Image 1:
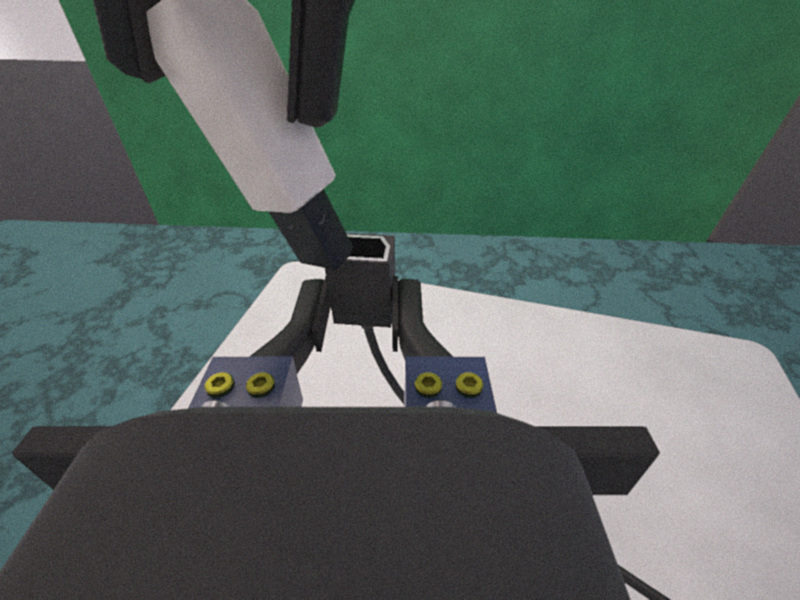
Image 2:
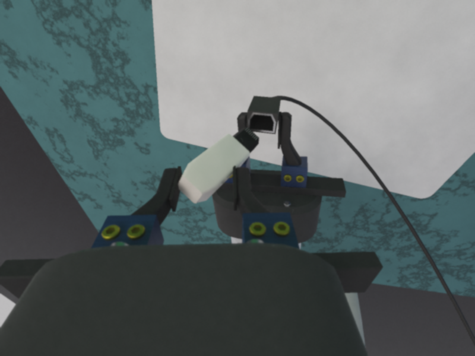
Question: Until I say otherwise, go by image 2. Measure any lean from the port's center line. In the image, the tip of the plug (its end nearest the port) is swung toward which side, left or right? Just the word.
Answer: right
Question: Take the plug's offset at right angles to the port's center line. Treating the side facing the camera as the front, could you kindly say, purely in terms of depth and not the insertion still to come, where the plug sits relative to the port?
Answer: Behind it
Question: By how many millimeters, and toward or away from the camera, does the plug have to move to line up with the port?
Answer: 9.6 mm toward the camera.
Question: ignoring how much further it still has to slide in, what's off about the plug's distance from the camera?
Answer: it's too far
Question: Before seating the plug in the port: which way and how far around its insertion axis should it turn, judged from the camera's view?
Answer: counterclockwise 30°
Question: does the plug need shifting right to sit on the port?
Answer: yes
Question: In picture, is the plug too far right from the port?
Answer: No
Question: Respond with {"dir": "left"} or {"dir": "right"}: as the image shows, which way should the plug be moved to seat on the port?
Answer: {"dir": "right"}
